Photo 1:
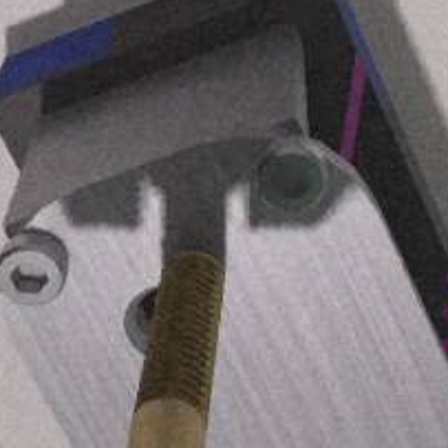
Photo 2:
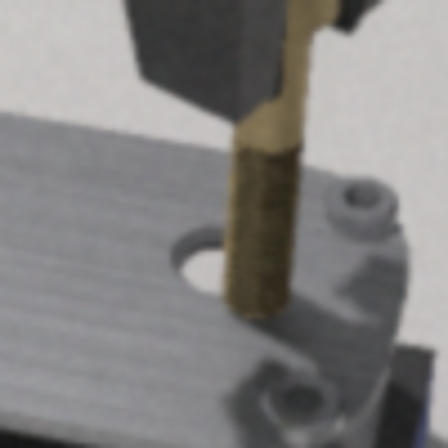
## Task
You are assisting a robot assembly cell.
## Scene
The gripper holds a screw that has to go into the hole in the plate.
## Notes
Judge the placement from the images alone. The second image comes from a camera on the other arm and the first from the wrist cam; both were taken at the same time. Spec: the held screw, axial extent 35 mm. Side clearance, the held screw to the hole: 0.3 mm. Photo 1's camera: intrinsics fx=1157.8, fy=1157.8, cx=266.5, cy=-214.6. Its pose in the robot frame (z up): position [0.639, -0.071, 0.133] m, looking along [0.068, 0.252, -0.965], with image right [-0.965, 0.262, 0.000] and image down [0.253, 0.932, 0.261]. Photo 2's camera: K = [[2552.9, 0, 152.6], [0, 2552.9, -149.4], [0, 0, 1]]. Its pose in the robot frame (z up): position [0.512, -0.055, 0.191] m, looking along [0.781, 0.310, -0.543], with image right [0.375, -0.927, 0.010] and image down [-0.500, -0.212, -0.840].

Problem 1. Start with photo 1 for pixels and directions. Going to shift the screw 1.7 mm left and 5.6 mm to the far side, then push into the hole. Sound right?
No. Swing the screw's tail end 3 deg right, pivoting on its leading end. Then make that move, and slide it straight in.
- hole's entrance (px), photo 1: (170, 323)
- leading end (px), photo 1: (193, 275)
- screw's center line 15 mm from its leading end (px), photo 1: (173, 403)
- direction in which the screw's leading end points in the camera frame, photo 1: [0.05, -0.26, 0.96]
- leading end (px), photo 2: (255, 297)
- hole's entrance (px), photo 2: (219, 258)
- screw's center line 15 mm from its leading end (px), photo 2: (266, 155)
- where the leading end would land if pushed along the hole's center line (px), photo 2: (255, 299)
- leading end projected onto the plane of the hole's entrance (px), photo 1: (193, 273)
